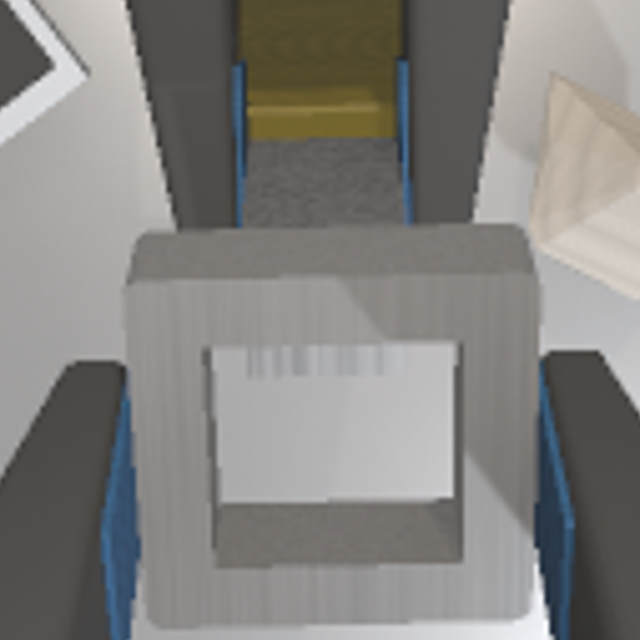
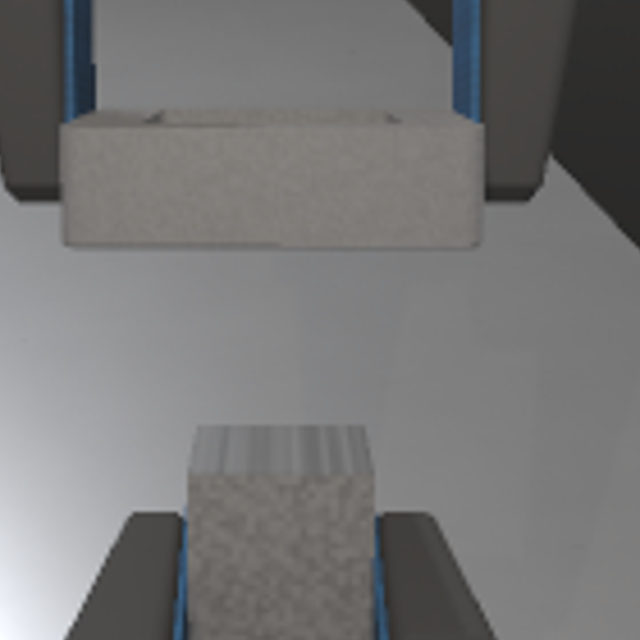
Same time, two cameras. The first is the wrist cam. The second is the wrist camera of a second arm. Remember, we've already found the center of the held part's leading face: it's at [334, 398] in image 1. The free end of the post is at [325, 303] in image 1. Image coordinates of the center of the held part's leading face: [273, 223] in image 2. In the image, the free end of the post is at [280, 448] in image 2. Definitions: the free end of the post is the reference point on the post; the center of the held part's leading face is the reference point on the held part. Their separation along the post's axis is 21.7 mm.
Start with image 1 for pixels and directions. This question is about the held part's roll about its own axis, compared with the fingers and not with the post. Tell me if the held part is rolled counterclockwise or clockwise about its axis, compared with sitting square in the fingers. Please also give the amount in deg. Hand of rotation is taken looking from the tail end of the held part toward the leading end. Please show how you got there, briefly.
Across its leading end, its midline runs from [145, 403] to [523, 394]
Square in the fingers, that would run from [145, 403] to [523, 394]
So it's rolled about 0°
Final answer: 0°
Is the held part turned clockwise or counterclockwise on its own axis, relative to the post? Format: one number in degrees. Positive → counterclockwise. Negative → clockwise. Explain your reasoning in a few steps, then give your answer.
Across its leading end, its midline runs from [145, 403] to [523, 394]
Matched to the post, that would run from [145, 403] to [523, 394]
So it's rolled about 0°
Final answer: 0
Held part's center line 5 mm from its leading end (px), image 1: [335, 428]
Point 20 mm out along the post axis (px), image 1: [327, 406]
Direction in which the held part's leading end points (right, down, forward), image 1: [-0.01, -0.37, 0.93]
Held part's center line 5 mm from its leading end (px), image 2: [273, 168]
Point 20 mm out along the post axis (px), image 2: [280, 239]
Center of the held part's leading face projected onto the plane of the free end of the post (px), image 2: [273, 453]
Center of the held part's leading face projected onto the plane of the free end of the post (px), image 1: [332, 287]
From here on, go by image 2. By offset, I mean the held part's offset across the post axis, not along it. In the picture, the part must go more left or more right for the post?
More right
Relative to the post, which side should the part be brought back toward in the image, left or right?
Right
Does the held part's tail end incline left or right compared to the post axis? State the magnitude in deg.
0°
